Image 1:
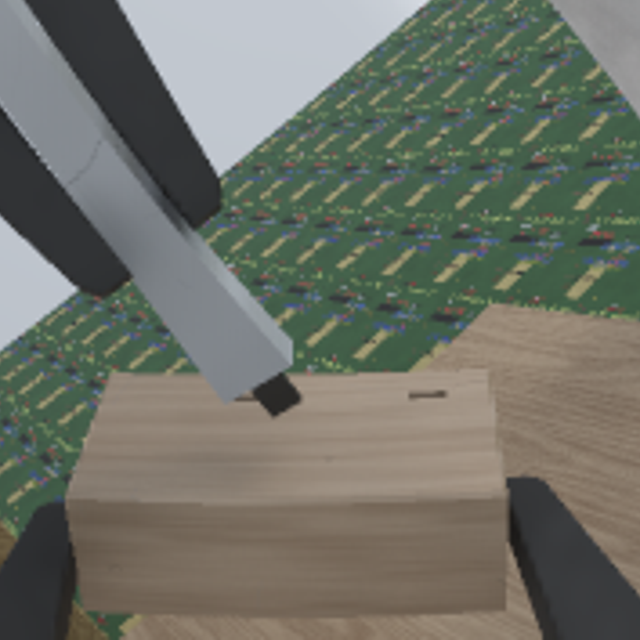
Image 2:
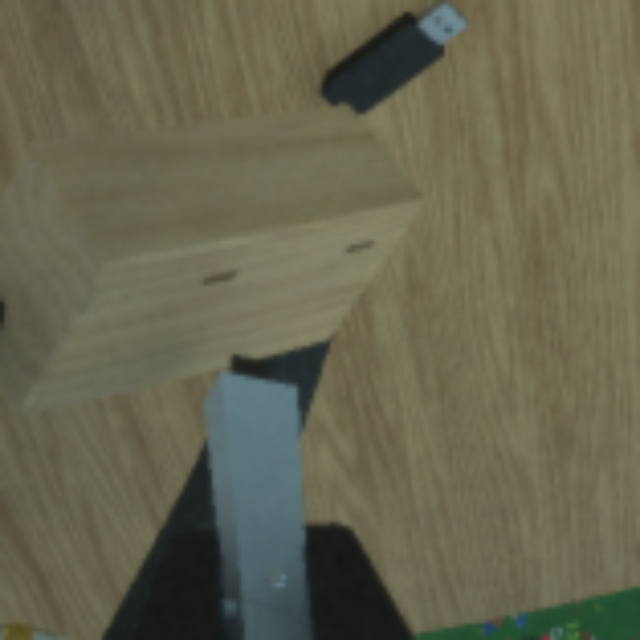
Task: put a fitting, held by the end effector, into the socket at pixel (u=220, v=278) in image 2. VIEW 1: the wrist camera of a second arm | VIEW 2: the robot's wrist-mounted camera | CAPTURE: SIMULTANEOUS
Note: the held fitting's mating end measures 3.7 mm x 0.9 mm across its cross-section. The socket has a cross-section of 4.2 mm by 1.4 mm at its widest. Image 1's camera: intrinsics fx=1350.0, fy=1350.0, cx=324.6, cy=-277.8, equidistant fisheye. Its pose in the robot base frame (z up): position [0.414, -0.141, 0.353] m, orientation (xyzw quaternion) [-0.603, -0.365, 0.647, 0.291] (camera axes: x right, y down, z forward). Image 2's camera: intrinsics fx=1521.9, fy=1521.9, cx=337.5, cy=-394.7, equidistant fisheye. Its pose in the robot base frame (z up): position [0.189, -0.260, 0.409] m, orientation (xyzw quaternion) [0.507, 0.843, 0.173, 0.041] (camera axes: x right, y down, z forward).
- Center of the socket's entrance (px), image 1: (246, 398)
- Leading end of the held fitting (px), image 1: (288, 407)
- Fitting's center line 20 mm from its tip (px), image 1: (170, 263)
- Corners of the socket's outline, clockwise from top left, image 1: (228, 395), (266, 395), (265, 401), (226, 401)
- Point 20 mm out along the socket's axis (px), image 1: (234, 240)
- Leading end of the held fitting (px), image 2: (247, 359)
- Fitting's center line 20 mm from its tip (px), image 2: (259, 509)
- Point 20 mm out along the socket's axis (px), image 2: (331, 431)
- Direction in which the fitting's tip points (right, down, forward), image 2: [-0.10, -0.34, 0.94]
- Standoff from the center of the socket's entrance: 4.8 mm
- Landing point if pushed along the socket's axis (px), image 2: (223, 325)
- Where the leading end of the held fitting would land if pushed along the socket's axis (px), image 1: (290, 445)
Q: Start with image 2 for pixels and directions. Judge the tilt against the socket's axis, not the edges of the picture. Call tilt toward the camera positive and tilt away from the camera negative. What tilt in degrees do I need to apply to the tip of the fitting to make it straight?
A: +24.7°
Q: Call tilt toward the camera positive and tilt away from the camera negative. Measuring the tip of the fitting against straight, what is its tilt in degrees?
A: -24.7°
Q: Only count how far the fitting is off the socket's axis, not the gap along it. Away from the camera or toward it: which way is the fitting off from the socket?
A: away
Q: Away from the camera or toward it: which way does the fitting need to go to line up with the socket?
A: toward
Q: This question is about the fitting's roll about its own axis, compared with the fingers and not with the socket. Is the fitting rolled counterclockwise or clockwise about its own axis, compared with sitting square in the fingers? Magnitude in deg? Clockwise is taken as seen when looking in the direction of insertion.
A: Unclear from this view: somewhere between 29.0 deg clockwise and 6.0 deg counterclockwise. A closer look or another angle would help.
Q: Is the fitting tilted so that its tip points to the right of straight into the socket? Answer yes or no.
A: yes
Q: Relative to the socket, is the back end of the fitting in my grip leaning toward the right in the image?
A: No
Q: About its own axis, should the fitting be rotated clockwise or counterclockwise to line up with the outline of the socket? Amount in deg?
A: Hard to tell from this view: probably between 11.0 deg clockwise and 24.0 deg counterclockwise. I'd look again from closer, or from another side.
